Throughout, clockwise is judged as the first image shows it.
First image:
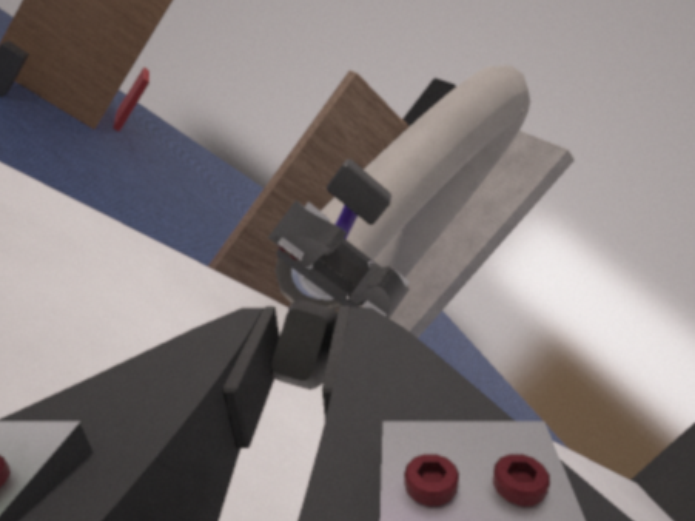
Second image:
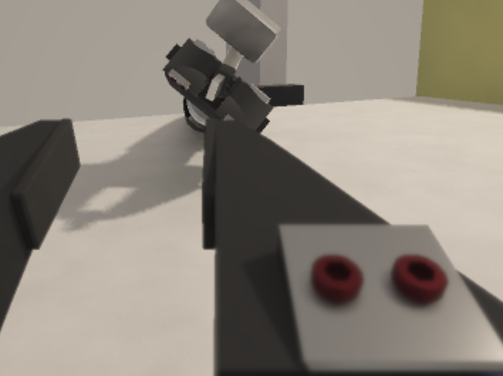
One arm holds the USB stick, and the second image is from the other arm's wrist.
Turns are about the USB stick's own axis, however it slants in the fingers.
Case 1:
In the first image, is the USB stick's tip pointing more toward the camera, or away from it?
Away

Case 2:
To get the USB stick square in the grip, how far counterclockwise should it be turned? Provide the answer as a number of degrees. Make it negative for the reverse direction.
16

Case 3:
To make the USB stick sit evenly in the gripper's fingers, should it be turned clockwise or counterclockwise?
Counterclockwise
